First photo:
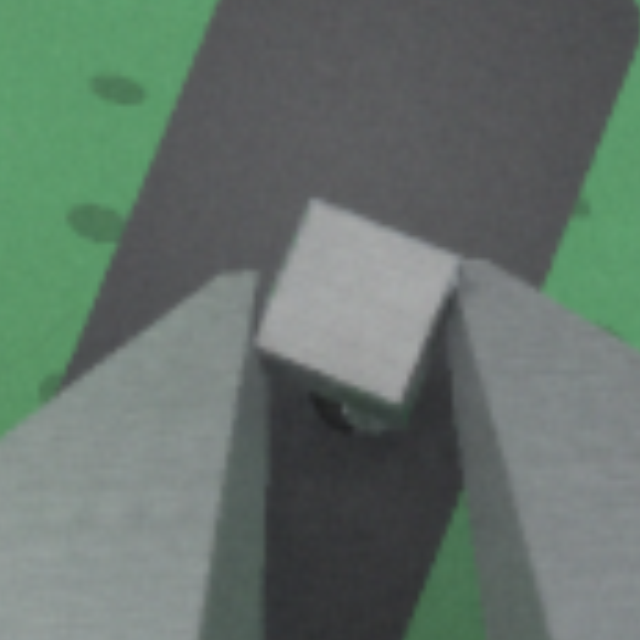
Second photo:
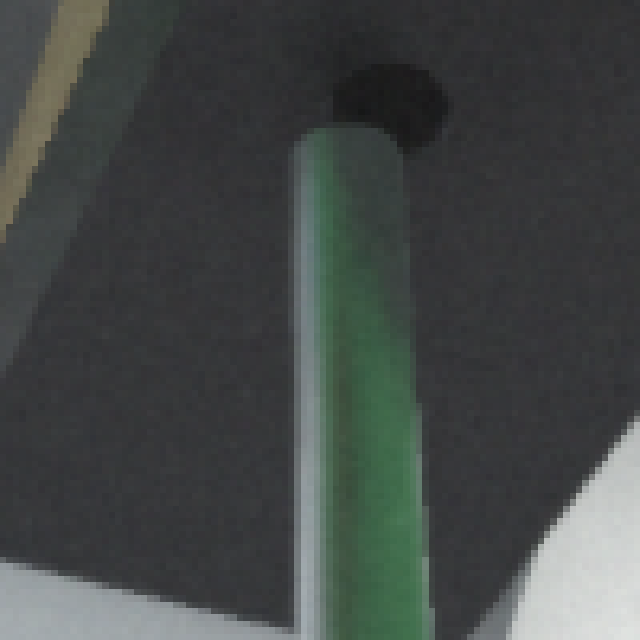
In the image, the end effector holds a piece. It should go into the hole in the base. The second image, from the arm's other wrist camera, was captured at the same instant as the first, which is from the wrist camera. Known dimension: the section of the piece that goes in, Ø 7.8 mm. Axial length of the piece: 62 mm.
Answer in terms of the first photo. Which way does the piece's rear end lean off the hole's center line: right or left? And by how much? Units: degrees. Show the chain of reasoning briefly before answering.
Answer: Tip at x=374, y=399
50 mm back along its center line: x=360, y=326
If it were straight, that would be at x=375, y=414
The difference has a component of 15.5 px left
At about 11.32 px/mm, that's 15.5 / 11.32 = 1.4 mm
Its rear end leans asin(1.4 / 50) = 2° that way, so its tip points right
Answer: Left, 2°
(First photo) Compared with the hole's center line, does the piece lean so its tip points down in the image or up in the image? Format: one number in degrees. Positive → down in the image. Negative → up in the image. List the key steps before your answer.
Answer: Tip at x=374, y=399
50 mm back along its center line: x=360, y=326
If it were straight, that would be at x=375, y=414
The difference has a component of 87.9 px up in the image
At about 11.35 px/mm, that's 87.9 / 11.35 = 7.7 mm
Its rear end leans asin(7.7 / 50) = 9° that way, so its tip points down in the image
Answer: 9
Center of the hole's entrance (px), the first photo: x=348, y=396
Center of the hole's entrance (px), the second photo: x=388, y=114
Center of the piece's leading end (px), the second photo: x=346, y=161
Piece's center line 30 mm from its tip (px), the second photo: x=361, y=536
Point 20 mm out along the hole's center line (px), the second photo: x=395, y=309
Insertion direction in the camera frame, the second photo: [-0.07, -0.66, 0.75]
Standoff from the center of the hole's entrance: 5.5 mm
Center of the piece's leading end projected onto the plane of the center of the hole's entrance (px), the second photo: x=345, y=111
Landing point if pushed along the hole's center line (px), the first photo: x=373, y=397
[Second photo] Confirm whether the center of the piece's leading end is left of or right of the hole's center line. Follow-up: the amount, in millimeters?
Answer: Left, 3.1 mm
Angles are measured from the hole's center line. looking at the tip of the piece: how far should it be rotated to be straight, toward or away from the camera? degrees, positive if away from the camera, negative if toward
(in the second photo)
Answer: +9°
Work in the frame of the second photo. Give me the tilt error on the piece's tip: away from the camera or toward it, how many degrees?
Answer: Toward the camera, 9°
